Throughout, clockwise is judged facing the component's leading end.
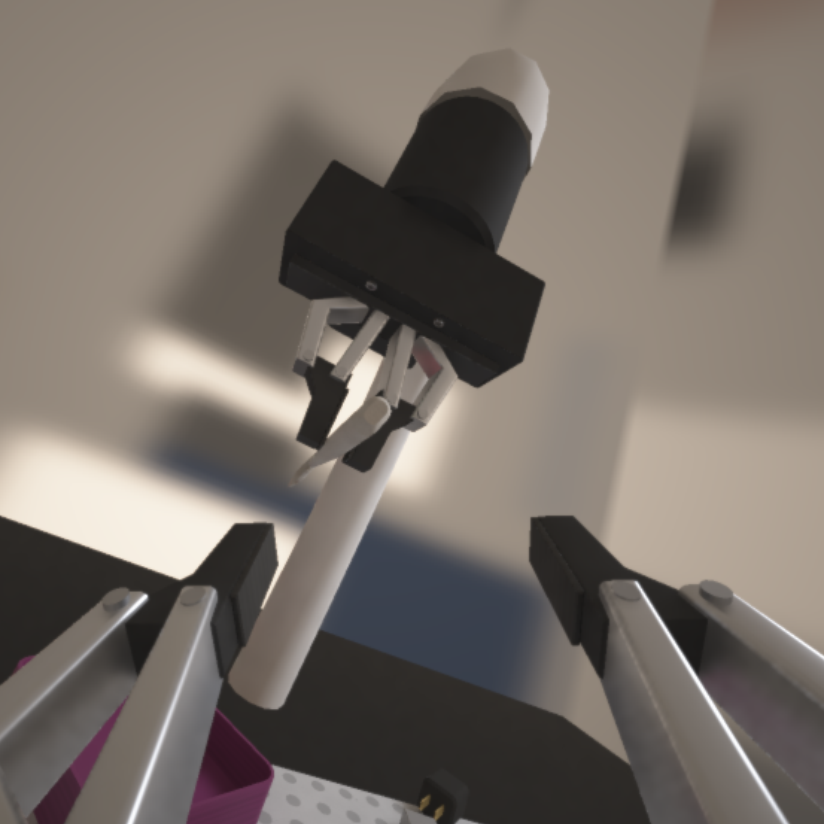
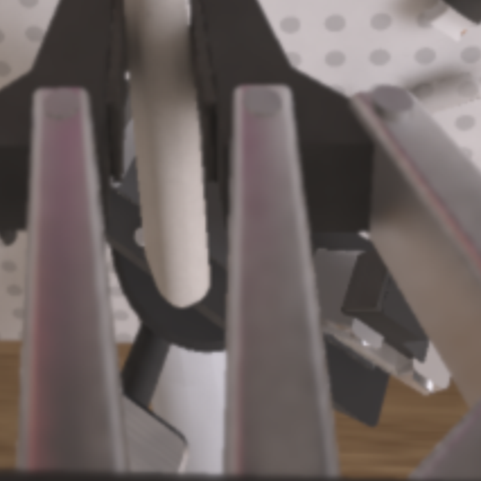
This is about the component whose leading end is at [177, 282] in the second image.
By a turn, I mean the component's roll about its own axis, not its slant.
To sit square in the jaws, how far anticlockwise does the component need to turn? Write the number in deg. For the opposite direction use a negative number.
+18.4
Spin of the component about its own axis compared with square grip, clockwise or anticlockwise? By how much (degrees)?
18.4 degrees clockwise
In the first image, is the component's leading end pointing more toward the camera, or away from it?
Toward
